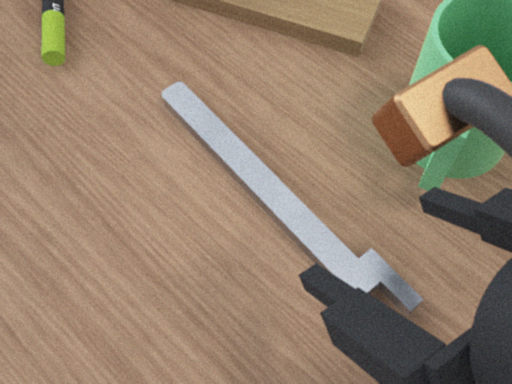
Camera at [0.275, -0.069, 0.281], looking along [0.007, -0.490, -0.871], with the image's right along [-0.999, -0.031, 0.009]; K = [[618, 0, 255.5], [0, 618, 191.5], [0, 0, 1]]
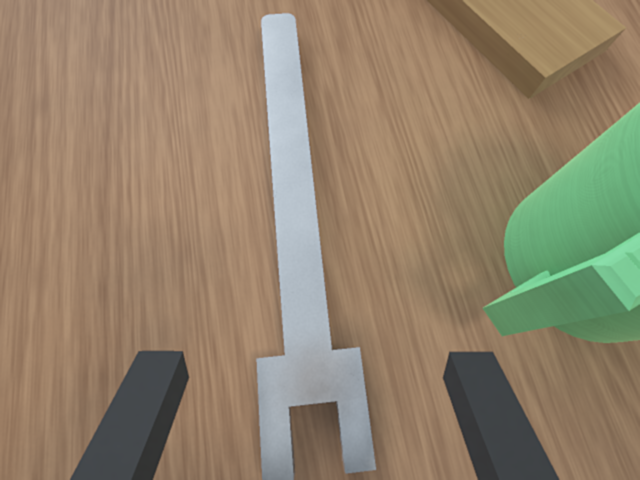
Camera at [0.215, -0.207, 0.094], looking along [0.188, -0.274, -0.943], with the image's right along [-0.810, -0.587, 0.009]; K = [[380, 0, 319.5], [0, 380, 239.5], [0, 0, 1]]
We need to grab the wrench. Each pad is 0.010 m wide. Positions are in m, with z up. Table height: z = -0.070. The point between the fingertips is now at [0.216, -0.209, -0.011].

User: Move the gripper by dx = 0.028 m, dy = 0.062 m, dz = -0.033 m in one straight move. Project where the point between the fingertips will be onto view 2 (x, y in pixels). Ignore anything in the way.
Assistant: [130, 476]

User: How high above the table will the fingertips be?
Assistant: 0.026 m

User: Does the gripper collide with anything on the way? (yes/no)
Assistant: no
